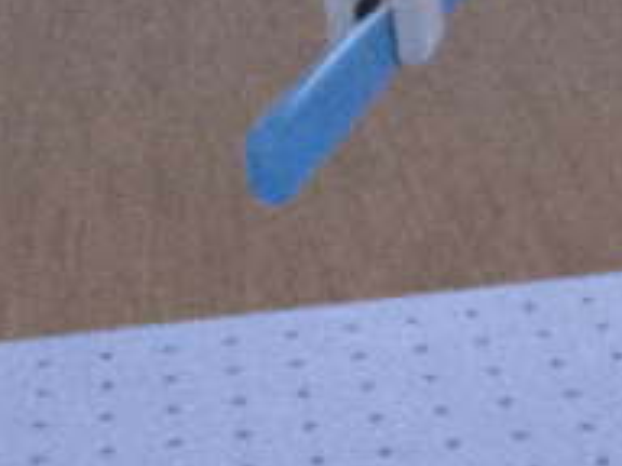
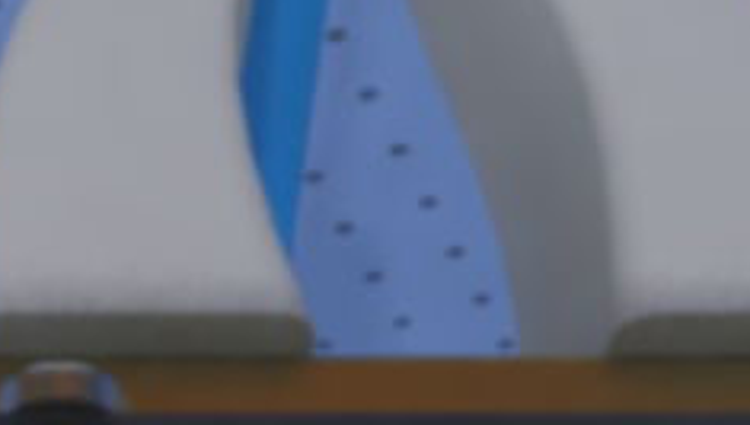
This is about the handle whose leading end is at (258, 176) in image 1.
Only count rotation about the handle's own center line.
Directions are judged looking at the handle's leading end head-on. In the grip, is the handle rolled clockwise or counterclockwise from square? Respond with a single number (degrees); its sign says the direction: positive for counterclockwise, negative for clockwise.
7
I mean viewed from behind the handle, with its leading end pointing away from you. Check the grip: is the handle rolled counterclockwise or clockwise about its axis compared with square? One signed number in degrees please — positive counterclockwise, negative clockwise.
-7
